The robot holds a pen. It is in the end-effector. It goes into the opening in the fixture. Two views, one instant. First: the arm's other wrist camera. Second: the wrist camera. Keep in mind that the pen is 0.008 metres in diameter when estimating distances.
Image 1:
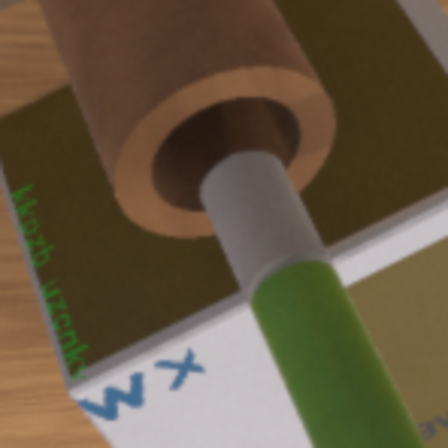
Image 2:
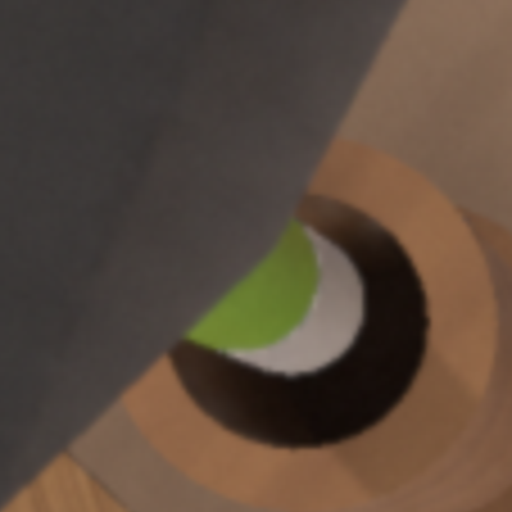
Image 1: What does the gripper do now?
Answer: It's lined up and straight, so push it straight in.

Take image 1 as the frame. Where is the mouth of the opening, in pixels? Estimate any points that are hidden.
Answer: (226, 155)

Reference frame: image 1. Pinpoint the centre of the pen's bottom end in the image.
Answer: (238, 175)

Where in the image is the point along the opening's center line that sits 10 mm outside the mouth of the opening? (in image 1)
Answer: (265, 234)

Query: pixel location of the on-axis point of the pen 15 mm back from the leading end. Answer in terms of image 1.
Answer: (299, 301)

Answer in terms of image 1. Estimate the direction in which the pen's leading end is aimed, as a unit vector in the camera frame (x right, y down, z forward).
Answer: [-0.29, -0.62, 0.73]

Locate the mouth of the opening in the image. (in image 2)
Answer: (292, 319)

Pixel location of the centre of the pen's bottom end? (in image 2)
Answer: (292, 303)

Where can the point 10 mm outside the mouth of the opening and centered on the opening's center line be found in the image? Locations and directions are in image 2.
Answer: (256, 301)

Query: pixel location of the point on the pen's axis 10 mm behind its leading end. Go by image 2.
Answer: (254, 283)

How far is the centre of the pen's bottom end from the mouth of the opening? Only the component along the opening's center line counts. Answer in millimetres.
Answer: 3.3 mm

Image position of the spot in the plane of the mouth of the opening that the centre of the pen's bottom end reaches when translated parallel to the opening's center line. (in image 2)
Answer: (303, 309)

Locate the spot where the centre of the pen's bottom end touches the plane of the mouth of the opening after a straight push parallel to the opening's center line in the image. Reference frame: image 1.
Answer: (225, 149)

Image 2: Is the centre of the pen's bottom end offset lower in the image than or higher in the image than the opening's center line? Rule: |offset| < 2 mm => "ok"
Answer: ok
